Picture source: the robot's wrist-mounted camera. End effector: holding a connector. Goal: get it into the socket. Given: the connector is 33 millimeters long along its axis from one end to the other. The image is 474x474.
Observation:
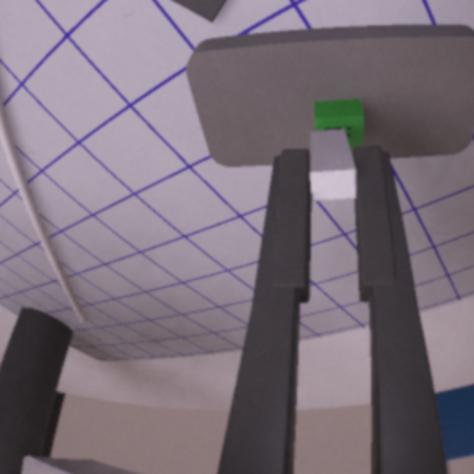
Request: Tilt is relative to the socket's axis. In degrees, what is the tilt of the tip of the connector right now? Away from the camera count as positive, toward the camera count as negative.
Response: +21°
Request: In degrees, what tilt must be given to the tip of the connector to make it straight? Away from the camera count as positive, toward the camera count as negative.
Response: -21°
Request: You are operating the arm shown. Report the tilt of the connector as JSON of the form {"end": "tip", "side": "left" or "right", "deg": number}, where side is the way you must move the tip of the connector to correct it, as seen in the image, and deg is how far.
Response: {"end": "tip", "side": "right", "deg": 2}
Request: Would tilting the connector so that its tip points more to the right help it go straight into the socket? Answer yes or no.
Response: yes
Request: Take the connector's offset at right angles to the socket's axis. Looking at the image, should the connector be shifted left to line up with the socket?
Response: No
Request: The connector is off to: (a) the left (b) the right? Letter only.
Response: a
